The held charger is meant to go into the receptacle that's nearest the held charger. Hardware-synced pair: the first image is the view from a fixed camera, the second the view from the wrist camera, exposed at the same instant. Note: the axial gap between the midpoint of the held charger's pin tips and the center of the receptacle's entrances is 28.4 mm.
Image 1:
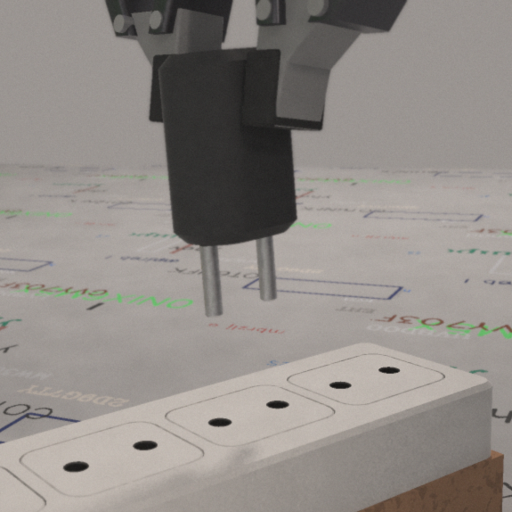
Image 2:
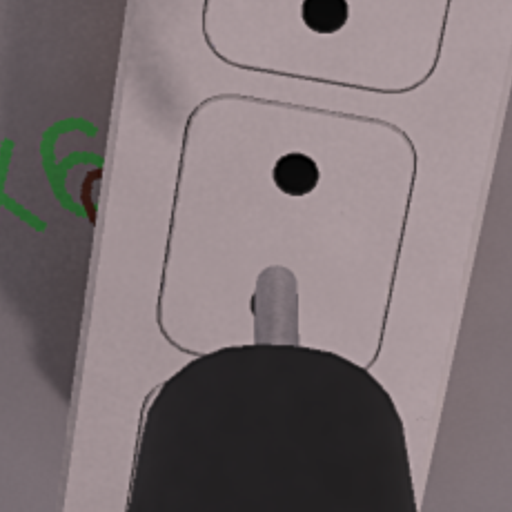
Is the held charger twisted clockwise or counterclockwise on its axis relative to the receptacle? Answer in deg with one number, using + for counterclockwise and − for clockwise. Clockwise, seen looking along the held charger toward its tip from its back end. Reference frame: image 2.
+6

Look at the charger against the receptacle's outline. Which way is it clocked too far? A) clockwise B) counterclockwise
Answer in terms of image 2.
B

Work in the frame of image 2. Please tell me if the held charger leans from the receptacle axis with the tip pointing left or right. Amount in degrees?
left, 3°

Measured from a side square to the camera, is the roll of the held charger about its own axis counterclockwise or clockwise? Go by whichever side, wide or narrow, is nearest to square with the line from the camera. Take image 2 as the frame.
clockwise

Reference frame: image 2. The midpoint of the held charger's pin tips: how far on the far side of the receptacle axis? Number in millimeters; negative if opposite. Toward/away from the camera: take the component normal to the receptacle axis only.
-1

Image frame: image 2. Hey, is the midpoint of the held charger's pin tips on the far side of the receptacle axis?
no

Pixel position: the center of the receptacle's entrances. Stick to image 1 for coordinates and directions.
(249, 413)

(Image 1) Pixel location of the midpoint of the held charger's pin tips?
(242, 307)

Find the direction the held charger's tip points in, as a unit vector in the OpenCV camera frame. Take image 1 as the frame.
[0.10, 0.98, 0.18]

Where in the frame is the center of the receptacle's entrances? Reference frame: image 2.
(284, 240)

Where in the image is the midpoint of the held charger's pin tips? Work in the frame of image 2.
(271, 363)

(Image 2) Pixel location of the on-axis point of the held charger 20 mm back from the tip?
(269, 498)

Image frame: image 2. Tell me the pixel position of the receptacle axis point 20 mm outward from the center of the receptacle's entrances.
(274, 328)

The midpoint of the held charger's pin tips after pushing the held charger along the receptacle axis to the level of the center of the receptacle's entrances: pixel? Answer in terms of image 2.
(285, 232)

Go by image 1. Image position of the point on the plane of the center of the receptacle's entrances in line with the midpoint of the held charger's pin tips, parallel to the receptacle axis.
(245, 414)
